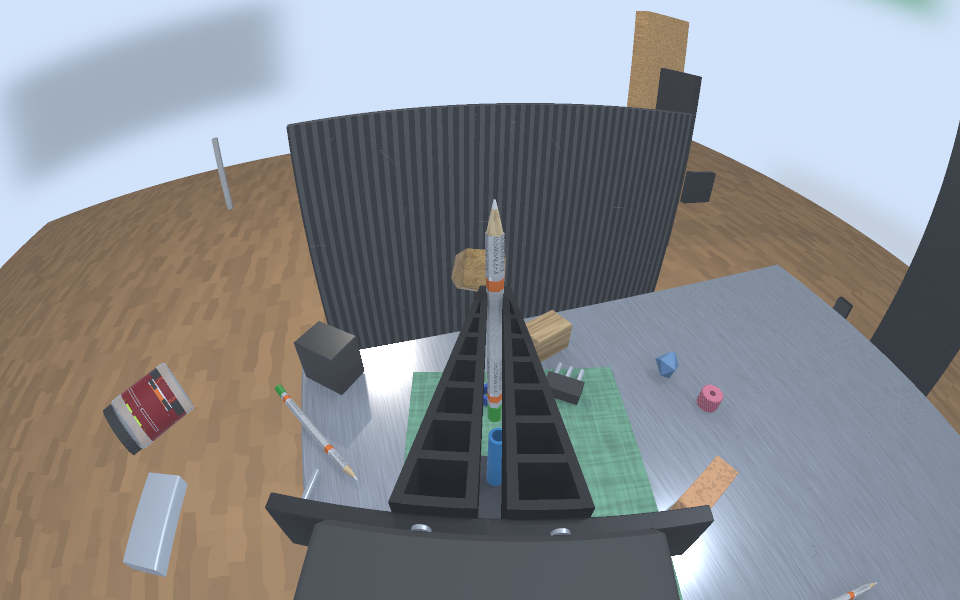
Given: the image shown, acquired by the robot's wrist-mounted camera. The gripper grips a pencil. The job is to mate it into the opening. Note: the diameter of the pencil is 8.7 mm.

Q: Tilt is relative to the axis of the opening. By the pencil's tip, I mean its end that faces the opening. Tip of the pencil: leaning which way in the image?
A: Right

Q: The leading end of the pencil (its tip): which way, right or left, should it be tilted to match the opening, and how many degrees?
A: Left, 2°

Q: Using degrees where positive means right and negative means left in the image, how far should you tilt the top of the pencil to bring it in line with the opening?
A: 2°

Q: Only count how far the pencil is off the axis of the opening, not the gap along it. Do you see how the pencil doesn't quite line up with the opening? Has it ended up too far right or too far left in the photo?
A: It's ended up too far left.

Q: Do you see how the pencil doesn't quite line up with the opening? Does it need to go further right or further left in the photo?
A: It needs to go further right.

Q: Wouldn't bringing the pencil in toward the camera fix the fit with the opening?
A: Yes

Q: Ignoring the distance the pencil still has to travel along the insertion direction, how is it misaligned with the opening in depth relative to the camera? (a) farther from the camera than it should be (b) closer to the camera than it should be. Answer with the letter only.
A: a
